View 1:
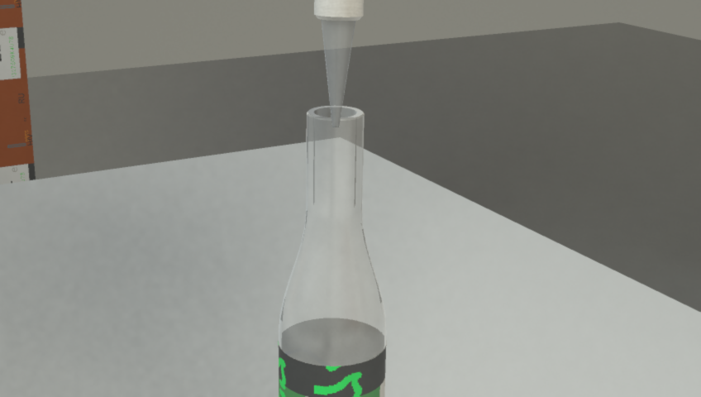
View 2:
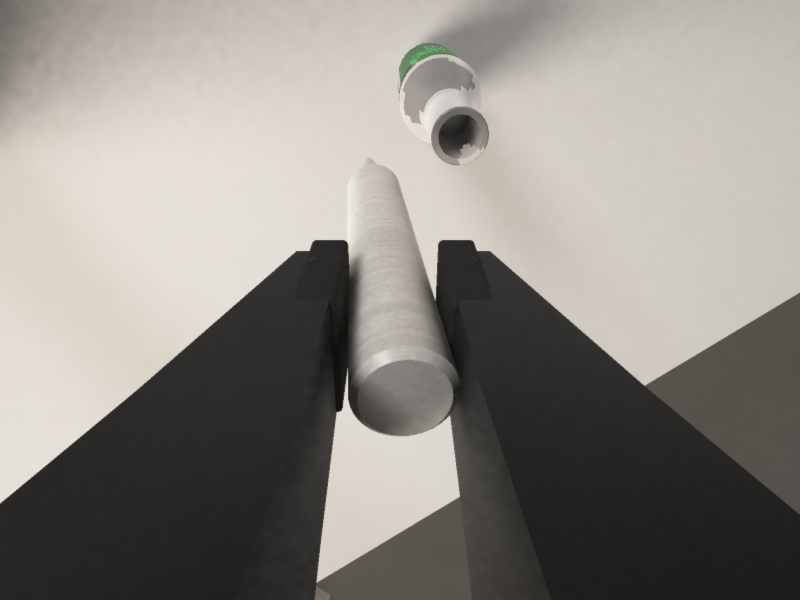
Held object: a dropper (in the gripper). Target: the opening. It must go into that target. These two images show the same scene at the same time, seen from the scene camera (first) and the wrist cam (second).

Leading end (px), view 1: [335, 126]
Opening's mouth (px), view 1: [335, 112]
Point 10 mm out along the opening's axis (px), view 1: [335, 77]
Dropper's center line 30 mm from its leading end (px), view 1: [338, 10]
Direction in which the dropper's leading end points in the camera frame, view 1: [-0.03, 0.97, 0.25]
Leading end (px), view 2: [369, 160]
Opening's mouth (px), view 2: [460, 137]
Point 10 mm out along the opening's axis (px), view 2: [464, 145]
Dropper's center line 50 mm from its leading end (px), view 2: [378, 222]
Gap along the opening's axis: 3 mm
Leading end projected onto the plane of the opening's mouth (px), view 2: [369, 157]
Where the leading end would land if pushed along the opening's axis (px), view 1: [335, 137]
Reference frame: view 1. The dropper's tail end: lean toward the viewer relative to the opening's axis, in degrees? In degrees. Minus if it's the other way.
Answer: -4
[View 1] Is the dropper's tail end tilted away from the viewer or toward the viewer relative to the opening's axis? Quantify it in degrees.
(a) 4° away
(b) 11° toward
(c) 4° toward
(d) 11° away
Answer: a
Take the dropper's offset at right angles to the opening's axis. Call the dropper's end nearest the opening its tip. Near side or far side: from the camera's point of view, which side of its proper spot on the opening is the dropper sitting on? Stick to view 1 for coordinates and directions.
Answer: Near side
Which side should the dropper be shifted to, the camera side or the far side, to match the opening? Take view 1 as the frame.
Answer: The far side, 26 mm.
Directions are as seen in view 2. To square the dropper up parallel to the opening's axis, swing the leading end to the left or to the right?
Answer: Right
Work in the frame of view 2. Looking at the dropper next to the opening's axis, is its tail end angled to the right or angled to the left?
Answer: Right
